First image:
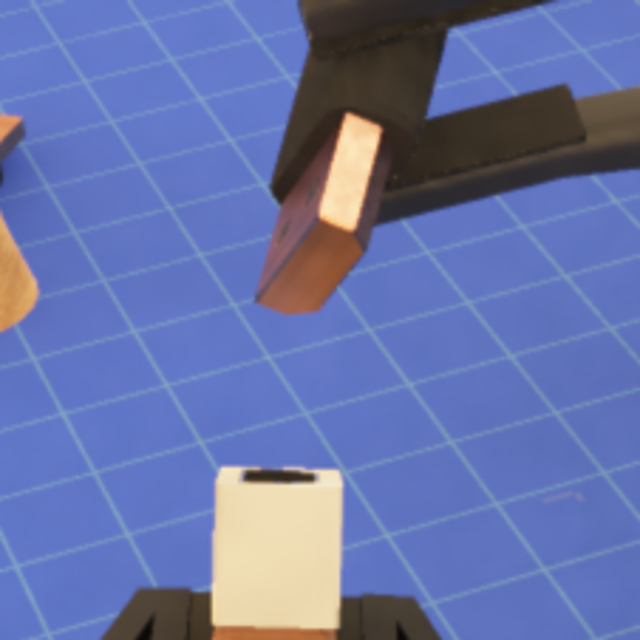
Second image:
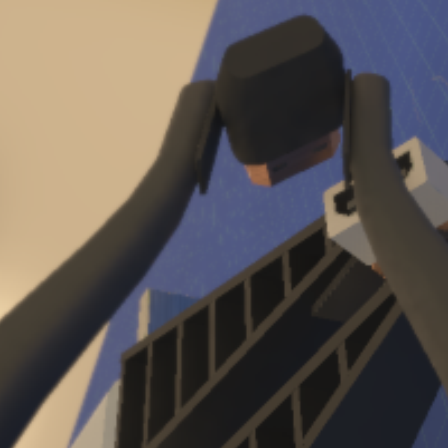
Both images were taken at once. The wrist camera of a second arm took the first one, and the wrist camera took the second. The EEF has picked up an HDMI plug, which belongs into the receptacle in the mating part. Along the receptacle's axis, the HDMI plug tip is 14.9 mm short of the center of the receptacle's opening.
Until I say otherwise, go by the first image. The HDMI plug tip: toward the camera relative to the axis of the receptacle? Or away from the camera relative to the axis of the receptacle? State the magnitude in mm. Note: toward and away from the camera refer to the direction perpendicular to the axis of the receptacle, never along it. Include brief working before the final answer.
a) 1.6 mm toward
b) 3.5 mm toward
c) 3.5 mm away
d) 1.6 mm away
The first image: leading end at [313, 272], receptacle at [279, 476]
The second image: leading end at [296, 160], receptacle at [373, 186]
Let g be the gap along the axis, d the offset away from the first image's camera, and s the offset to the right in the first image
s ≈ 2.0 mm
In the first image it looks 14.6 mm out along the axis: 1.0 g + 0.07 d = 14.6
In the second image it looks 4.0 mm across the axis (down is positive): -0.85 d + 0.52 s = 4.0
Solving: g = 14.8 mm, d = -3.5 mm
So: b
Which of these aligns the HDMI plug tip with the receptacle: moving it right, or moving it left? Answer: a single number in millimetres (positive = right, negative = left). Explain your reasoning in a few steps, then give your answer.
Leading end at [313, 272], receptacle at [279, 476]
Gap along the axis ≈ 14.9 mm
Pushed straight in, it lands at [306, 481]
Its miss has a component of 26.9 px right
Scale that way ≈ 13.69 px/mm
Offset = 26.9 / 13.69 = 2.0 mm
So: -2.0
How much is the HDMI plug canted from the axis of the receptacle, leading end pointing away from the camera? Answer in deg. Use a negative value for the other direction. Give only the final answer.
-32
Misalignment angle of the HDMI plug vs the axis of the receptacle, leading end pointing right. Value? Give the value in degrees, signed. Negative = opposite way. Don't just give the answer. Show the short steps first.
Leading end at [313, 272]
10 mm back along its center line: [344, 158]
If it were straight, that would be at [318, 129]
The difference has a component of 28.0 px right
At about 13.9 px/mm, that's 28.0 / 13.9 = 2.0 mm
Its rear end leans asin(2.0 / 10) = 12° that way, so its leading end points left
So: -12
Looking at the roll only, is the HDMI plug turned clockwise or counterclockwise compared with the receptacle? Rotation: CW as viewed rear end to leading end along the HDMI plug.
Counterclockwise
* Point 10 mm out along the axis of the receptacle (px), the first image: [284, 340]
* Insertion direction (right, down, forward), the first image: [-0.03, 0.99, 0.16]
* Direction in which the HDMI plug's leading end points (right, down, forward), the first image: [-0.23, 0.89, -0.38]
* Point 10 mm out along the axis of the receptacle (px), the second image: [334, 155]
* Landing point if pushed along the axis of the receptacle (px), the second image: [356, 207]
